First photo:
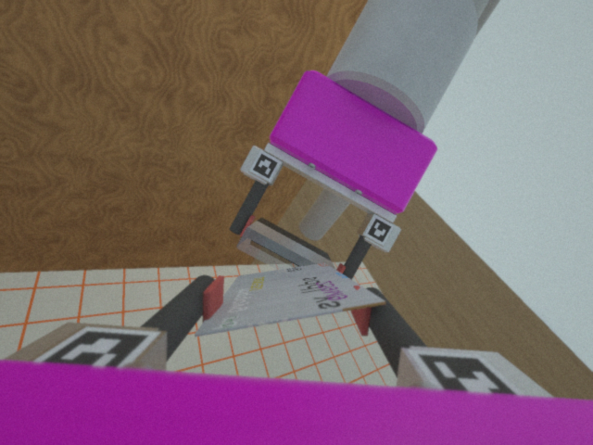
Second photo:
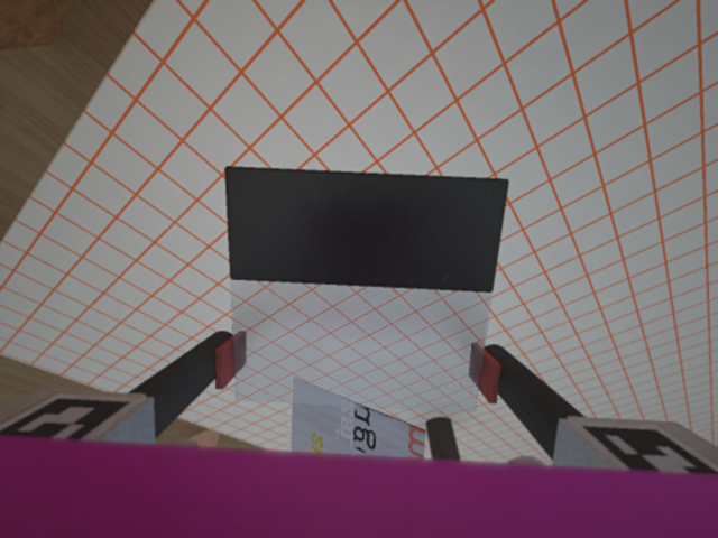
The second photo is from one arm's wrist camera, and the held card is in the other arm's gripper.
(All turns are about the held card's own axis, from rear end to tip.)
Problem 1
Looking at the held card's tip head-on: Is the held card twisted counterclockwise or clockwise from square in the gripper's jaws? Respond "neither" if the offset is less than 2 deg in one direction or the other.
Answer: clockwise
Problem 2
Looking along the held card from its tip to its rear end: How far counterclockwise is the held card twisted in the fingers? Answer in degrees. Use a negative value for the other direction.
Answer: -12
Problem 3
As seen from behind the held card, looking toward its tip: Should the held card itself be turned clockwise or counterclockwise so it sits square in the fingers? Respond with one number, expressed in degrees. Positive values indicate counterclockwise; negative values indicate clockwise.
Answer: -12
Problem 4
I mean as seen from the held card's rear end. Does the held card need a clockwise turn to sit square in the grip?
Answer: yes
